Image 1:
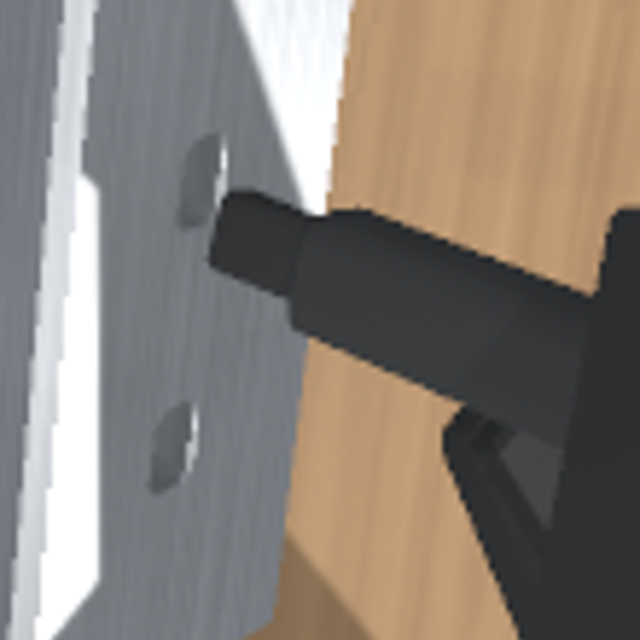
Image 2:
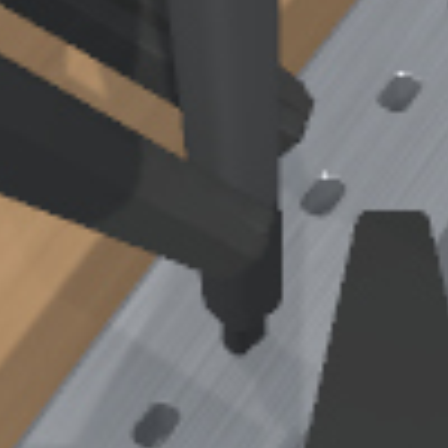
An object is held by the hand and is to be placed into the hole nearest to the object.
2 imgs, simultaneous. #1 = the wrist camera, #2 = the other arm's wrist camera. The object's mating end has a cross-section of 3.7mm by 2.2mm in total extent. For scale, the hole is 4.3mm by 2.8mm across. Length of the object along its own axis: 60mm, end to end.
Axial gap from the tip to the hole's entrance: 0.2 mm
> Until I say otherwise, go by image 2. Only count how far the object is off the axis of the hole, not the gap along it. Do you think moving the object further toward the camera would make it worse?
Yes
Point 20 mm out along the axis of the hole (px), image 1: (592, 353)
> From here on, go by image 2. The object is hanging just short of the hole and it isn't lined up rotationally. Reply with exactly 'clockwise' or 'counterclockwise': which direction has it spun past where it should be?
clockwise
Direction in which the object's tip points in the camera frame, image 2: [-0.03, 0.50, 0.86]
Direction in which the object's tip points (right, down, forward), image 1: [-0.85, -0.35, 0.41]
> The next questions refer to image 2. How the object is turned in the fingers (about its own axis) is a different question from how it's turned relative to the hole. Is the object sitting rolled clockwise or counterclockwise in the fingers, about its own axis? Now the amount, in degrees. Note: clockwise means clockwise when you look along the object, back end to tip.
30° clockwise
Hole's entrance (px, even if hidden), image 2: (242, 306)
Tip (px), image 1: (228, 227)
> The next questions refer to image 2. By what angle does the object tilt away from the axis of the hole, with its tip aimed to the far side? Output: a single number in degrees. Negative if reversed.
-1
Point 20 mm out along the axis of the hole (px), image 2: (228, 157)
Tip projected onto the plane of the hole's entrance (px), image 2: (245, 339)
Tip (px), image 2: (245, 338)
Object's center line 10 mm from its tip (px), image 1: (416, 304)
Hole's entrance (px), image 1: (202, 183)
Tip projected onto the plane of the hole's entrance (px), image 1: (224, 226)
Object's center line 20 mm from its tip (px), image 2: (235, 185)
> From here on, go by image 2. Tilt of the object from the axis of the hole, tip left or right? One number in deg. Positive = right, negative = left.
-1
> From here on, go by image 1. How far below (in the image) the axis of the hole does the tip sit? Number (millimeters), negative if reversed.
1.3
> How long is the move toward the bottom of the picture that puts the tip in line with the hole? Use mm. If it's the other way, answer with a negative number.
-1.3
